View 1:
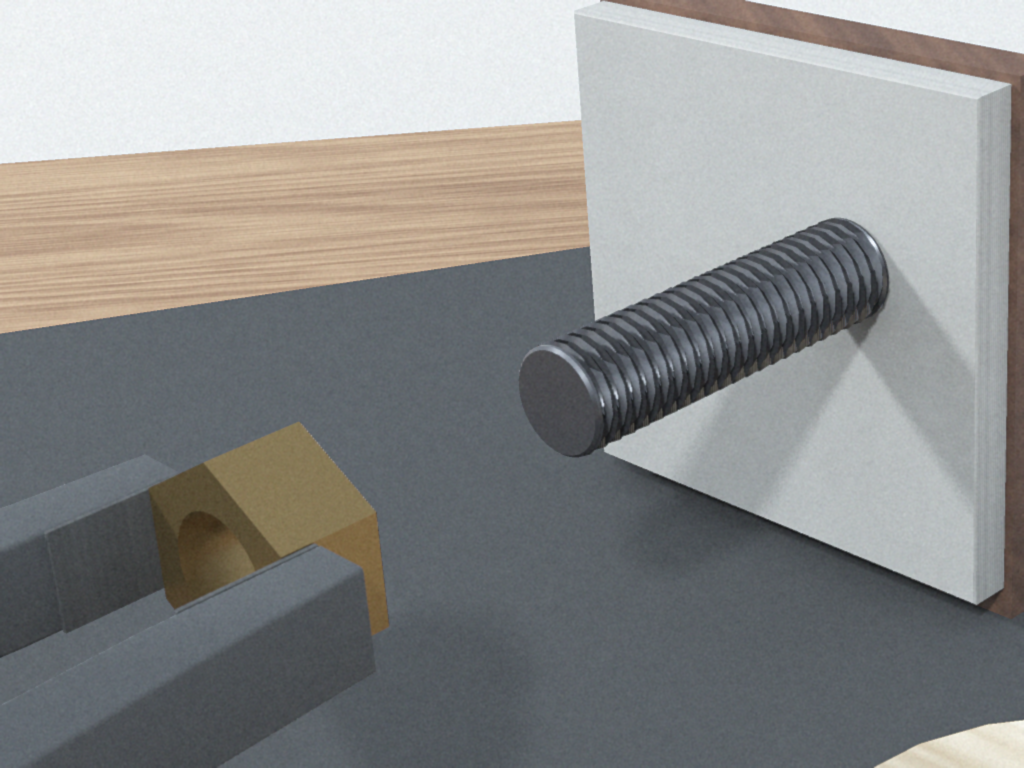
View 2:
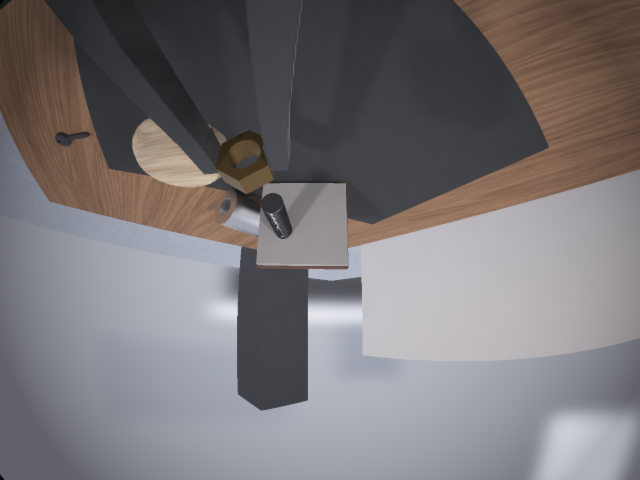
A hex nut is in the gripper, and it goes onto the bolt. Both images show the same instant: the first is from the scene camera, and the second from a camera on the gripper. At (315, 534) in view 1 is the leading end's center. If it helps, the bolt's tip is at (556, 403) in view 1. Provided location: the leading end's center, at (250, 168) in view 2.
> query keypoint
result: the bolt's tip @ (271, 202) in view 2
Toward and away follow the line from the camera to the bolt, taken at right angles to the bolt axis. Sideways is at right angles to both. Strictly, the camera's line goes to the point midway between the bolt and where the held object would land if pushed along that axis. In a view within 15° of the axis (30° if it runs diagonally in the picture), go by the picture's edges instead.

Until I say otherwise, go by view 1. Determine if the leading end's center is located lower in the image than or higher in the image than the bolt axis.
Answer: lower
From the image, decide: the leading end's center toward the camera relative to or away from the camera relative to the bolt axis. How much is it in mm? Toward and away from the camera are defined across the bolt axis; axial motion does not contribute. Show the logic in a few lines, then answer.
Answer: View 1: leading end at (315, 534), bolt at (556, 403)
View 2: leading end at (250, 168), bolt at (271, 202)
Let g be the gap along the axis, d the offset away from view 1's camera, and s the offset downward in view 1
s ≈ 2.2 mm
In view 1 it looks 32.0 mm out along the axis: 0.81 g + 0.59 d = 32.0
In view 2 it looks -3.2 mm across the axis (right is positive): 0.99 d - 0.12 s = -3.2
Solving: g = 41.7 mm, d = -3.0 mm
Answer: toward, 3.0 mm
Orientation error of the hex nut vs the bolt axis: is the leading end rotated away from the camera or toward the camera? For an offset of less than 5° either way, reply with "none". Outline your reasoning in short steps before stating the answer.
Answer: Leading end at (315, 534)
10 mm back along its center line: (246, 567)
If it were straight, that would be at (245, 567)
The difference has a component of 0.5 px toward the camera
At about 4.06 px/mm, that's 0.5 / 4.06 = 0.1 mm
Its tail end leans asin(0.1 / 10) = 1° that way, so its leading end points away from the camera
Answer: none
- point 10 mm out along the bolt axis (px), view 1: (498, 429)
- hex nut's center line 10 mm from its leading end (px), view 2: (245, 157)
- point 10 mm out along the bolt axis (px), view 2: (268, 196)
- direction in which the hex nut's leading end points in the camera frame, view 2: [-0.01, 0.28, 0.96]
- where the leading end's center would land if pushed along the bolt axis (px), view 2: (266, 202)
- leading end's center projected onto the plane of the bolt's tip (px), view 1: (575, 412)
